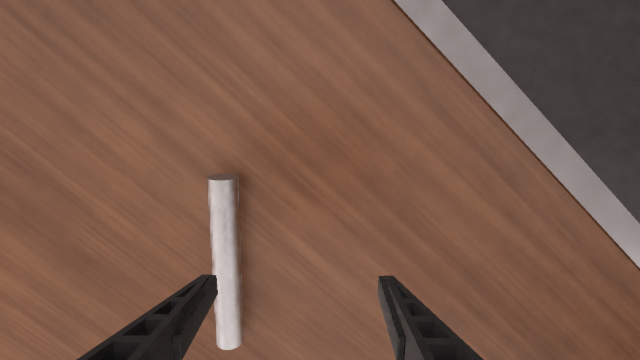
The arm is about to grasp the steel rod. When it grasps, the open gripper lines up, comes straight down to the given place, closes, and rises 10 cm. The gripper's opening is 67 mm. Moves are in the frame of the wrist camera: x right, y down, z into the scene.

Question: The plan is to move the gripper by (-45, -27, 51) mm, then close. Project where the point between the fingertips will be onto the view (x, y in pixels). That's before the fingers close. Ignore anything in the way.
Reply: (225, 209)

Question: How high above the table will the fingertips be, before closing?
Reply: 7 mm

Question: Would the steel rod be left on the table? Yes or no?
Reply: No
